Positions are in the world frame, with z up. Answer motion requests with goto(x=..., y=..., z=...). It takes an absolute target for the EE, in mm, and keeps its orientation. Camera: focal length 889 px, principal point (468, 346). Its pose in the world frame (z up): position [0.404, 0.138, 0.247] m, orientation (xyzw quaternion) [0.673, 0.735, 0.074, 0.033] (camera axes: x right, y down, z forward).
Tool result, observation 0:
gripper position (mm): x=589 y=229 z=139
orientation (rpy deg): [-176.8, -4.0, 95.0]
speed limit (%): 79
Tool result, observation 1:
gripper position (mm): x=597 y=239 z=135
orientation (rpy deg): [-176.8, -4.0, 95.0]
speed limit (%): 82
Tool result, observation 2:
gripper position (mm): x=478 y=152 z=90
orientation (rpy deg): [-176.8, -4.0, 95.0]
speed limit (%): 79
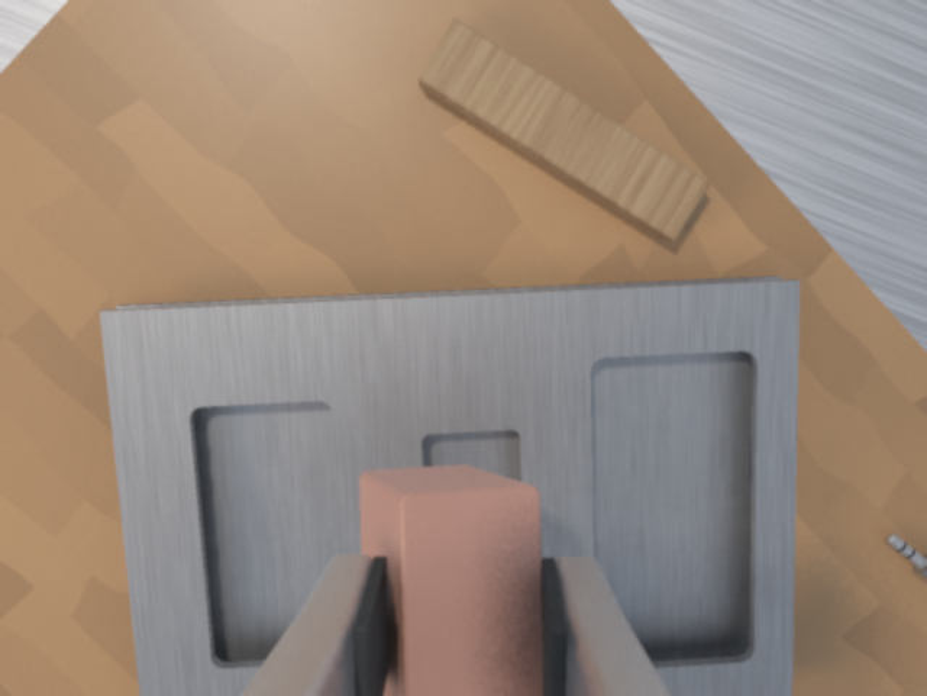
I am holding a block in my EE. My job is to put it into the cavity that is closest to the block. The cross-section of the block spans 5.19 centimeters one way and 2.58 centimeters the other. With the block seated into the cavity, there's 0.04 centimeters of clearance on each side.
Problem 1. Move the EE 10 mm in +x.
goto(x=488, y=152, z=90)

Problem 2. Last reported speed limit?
79%

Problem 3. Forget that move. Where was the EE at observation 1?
x=597 y=239 z=135

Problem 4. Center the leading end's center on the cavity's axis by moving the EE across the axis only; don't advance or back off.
goto(x=479, y=167, z=90)
